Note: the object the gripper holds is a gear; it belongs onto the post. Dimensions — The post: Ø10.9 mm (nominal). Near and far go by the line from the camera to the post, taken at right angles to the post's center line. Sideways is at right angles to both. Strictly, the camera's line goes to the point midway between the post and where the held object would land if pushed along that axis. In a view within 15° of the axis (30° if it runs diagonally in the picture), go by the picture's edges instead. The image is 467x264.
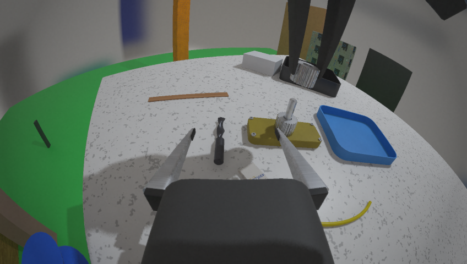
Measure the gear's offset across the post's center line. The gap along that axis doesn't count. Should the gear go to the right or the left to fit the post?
It should go to the left.

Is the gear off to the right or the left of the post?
It's off to the right.

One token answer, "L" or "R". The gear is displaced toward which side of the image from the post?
R
